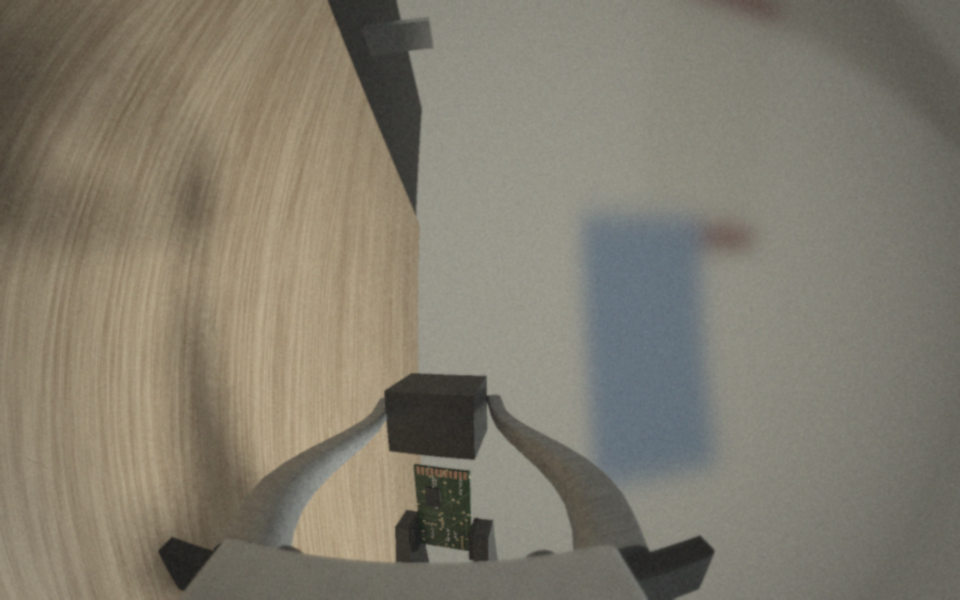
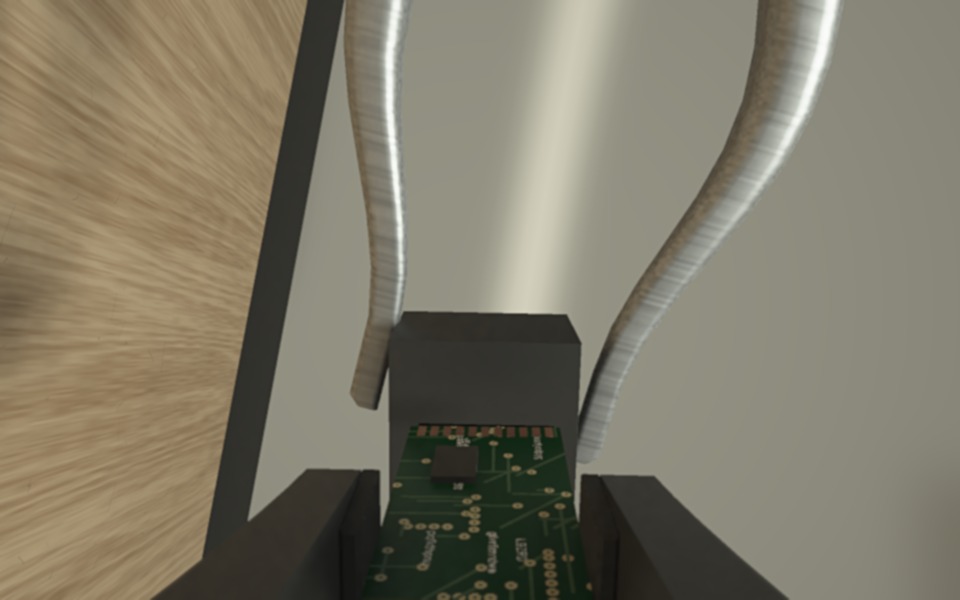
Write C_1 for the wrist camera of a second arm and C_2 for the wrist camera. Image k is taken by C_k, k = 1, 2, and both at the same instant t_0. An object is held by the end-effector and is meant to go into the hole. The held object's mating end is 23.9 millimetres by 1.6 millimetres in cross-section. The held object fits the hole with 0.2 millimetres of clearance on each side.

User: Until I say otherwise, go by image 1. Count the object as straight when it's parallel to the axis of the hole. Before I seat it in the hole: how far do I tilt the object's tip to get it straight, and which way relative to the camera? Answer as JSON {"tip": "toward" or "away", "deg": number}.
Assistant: {"tip": "away", "deg": 3}
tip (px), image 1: (441, 467)
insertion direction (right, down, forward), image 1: [-0.02, -1.00, -0.03]
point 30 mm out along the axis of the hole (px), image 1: (446, 499)
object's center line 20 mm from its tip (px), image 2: (482, 489)
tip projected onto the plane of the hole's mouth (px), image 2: (485, 407)
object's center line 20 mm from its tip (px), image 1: (443, 505)
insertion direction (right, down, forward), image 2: [0.01, -0.19, 0.98]
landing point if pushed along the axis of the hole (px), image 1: (439, 443)
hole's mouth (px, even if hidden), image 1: (442, 439)
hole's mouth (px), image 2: (485, 429)

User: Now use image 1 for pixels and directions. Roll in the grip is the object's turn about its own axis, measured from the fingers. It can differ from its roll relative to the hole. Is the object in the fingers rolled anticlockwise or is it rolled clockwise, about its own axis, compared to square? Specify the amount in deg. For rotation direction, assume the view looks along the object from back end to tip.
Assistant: anticlockwise, 1 deg

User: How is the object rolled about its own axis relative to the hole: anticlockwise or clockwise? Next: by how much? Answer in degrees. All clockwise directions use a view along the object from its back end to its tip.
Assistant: anticlockwise, 1 deg

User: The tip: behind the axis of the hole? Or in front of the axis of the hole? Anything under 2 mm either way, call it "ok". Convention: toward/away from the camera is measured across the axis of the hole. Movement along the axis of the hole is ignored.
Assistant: in front
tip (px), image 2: (485, 430)
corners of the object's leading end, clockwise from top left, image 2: (410, 425), (559, 426), (559, 436), (411, 434)
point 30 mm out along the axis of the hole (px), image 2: (484, 506)

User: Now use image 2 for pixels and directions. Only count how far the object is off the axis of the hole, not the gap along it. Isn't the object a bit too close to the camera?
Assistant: Yes
